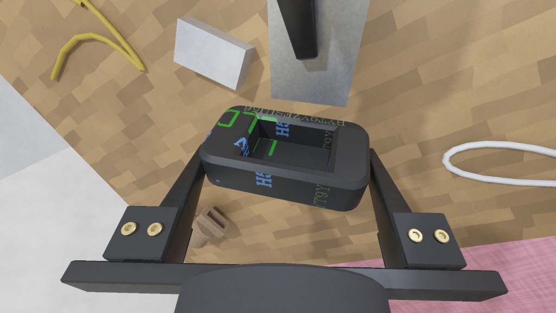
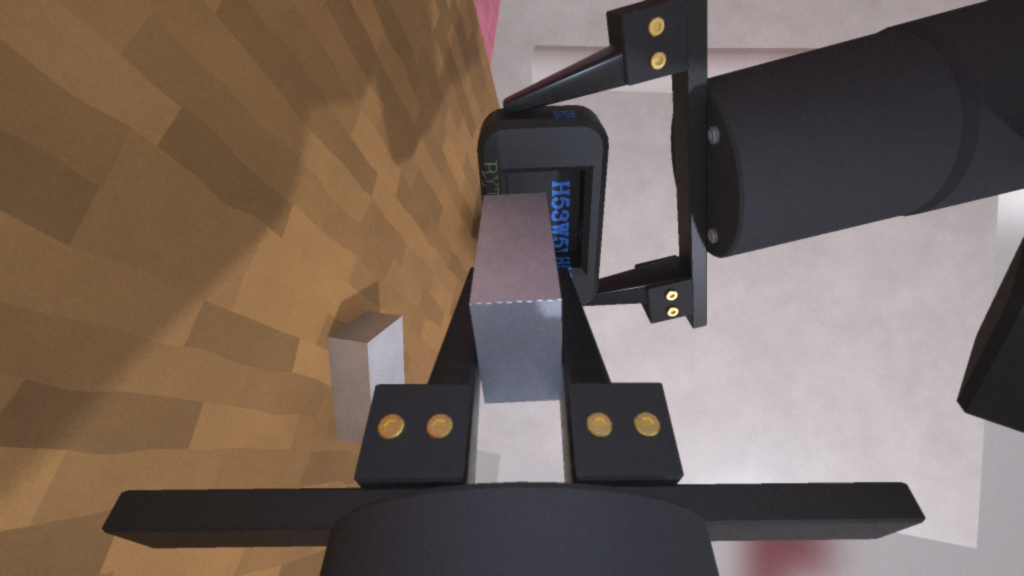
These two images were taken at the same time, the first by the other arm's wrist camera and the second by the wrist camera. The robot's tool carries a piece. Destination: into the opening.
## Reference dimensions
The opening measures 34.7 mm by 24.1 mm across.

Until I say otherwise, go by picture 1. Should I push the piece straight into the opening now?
No. Move the piece 6.8 mm left and 8.0 mm towards the camera. Then guide it straight in.
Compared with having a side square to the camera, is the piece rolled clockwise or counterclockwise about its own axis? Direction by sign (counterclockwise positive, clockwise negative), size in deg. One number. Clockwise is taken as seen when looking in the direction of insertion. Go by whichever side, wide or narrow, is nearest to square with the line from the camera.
-5
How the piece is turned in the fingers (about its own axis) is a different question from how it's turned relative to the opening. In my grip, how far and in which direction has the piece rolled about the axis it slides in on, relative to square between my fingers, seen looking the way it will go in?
3° counterclockwise
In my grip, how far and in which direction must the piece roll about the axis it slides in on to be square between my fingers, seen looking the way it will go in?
3° clockwise
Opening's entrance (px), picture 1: (289, 138)
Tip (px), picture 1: (310, 91)
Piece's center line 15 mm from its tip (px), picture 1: (314, 51)
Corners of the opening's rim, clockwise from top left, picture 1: (257, 115), (334, 127), (329, 168), (238, 151)
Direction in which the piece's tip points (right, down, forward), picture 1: [-0.01, 0.70, 0.71]
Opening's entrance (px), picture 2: (546, 226)
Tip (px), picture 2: (517, 238)
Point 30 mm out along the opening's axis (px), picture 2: (552, 279)
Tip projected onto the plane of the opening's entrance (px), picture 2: (517, 211)
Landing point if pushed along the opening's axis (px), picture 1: (306, 127)
